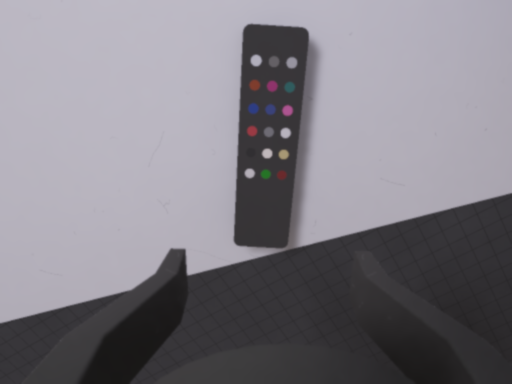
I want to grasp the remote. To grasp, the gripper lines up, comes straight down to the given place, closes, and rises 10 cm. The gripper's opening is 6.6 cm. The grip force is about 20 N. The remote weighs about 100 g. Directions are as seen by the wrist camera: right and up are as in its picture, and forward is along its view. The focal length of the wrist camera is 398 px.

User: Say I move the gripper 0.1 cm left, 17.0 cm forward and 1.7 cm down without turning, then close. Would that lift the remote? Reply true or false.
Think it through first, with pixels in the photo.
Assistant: Open fingertips: (222, 251) and (301, 252)
Their height above the table: 1.0 cm
Way in: clear.
The fingers overlap it by 0.7 cm from their tips.
They meet a corner or a slope.
That's too steep for friction to hold.
Answer: false

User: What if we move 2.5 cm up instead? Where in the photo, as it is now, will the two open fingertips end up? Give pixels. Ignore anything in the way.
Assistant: (187, 209) and (351, 211)

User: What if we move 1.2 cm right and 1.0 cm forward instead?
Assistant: (219, 267) and (374, 269)

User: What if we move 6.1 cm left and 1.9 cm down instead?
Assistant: (35, 320) and (200, 322)

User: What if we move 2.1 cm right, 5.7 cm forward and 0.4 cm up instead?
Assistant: (244, 243) and (365, 245)
